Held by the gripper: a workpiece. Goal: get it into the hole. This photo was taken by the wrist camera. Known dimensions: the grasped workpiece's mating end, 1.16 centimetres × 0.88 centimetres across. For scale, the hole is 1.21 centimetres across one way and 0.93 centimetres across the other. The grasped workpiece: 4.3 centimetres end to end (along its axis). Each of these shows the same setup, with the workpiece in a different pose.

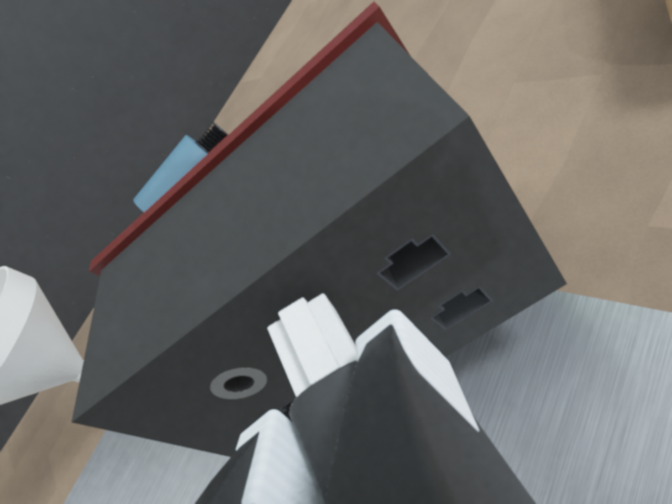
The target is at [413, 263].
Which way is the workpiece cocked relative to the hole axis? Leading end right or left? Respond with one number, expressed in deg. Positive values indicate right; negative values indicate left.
-10
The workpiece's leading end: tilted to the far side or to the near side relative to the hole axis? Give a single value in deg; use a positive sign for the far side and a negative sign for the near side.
-6
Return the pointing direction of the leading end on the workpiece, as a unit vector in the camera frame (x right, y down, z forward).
[-0.43, -0.67, 0.61]

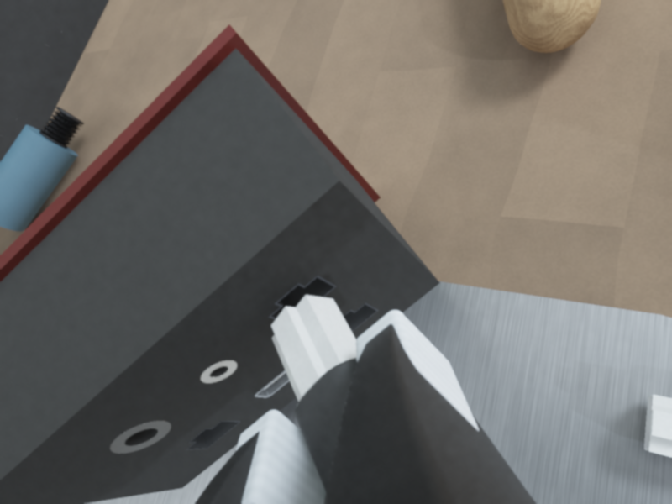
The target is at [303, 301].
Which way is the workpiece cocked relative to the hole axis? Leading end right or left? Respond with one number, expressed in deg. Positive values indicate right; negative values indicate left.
2
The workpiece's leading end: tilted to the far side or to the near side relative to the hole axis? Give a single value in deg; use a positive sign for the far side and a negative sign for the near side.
5
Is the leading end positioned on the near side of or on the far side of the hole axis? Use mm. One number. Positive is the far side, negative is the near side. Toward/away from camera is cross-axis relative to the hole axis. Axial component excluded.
-4.6
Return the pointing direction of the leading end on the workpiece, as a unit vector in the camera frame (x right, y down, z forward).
[-0.43, -0.67, 0.61]

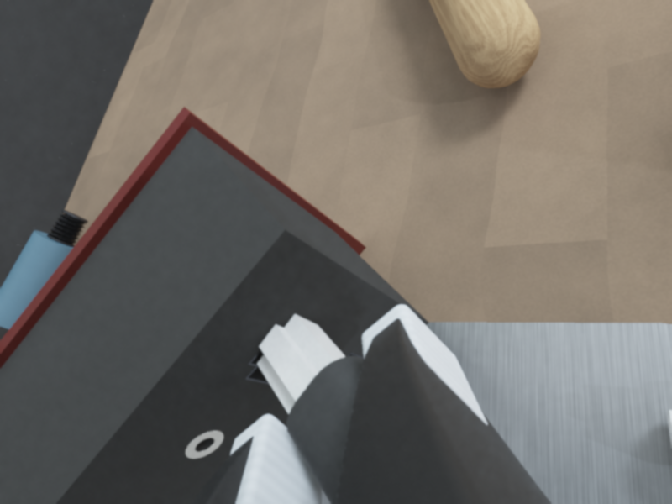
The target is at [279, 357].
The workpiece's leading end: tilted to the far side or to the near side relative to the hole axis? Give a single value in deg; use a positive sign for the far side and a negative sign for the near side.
8
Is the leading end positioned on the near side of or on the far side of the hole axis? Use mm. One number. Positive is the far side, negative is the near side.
-3.9
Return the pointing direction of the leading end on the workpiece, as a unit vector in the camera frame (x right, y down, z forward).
[-0.53, -0.43, 0.73]

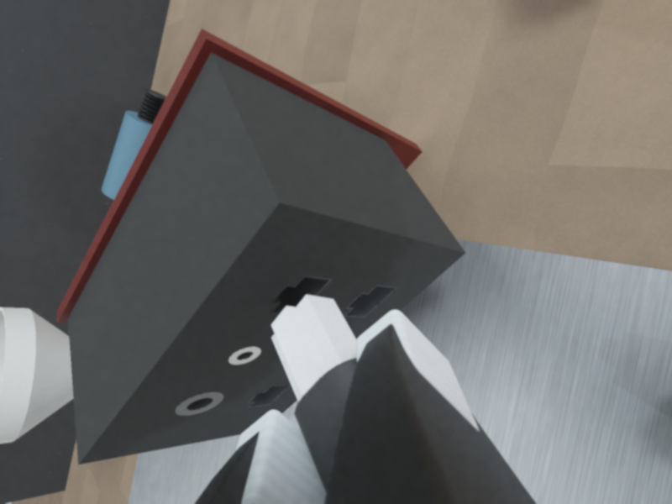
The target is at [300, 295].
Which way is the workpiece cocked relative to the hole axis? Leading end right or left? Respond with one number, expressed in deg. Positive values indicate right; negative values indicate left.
-3
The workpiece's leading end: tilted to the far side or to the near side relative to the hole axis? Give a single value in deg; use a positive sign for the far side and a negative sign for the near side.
6
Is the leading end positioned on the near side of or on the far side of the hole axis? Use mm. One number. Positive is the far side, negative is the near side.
-8.6
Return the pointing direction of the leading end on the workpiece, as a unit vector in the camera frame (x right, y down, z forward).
[-0.43, -0.67, 0.61]
